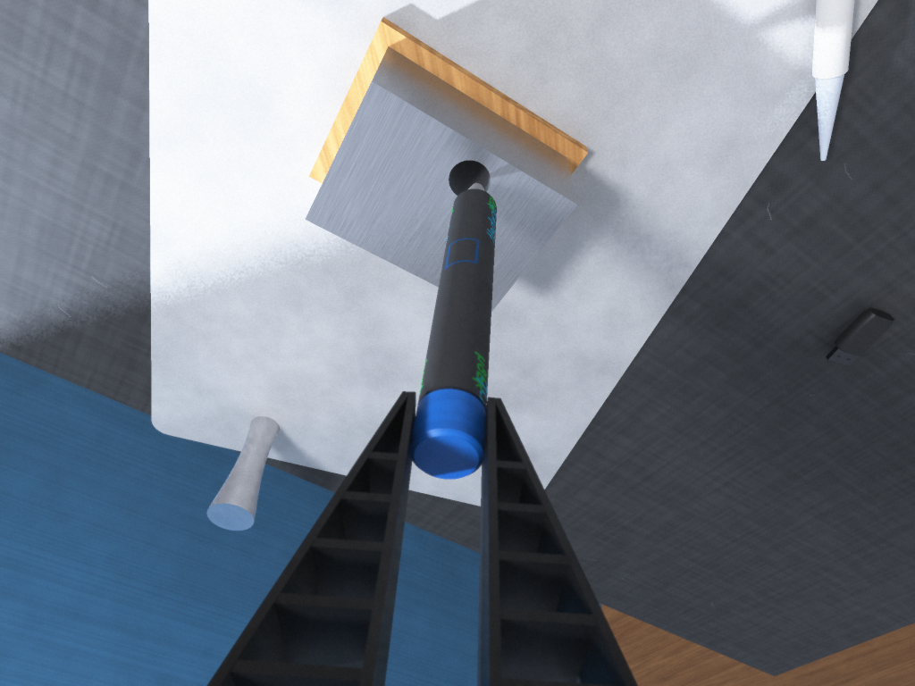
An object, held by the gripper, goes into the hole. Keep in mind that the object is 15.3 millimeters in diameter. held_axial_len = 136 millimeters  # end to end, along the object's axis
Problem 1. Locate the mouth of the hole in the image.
(469, 180)
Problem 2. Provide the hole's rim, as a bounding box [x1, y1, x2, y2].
[448, 160, 490, 199]
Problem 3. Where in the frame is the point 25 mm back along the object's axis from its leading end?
(474, 212)
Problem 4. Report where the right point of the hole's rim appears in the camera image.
(490, 181)
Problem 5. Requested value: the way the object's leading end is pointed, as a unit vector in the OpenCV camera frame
[0.07, -0.62, 0.78]
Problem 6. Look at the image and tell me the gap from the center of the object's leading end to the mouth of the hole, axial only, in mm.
2
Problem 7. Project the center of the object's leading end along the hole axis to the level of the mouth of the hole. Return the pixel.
(477, 180)
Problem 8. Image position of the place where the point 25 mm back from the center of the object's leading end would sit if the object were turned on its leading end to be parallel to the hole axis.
(476, 214)
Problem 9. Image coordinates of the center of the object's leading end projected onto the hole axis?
(469, 182)
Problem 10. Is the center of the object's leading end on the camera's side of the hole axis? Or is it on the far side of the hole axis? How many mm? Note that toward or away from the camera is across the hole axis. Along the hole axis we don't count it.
0 mm
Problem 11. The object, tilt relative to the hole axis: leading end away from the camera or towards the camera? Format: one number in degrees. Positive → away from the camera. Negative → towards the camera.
1
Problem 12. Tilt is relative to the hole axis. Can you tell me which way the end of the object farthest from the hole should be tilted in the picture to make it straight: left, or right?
Right
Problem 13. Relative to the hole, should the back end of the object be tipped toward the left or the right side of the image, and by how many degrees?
Toward the right side, 2 degrees
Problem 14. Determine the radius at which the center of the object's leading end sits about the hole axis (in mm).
3
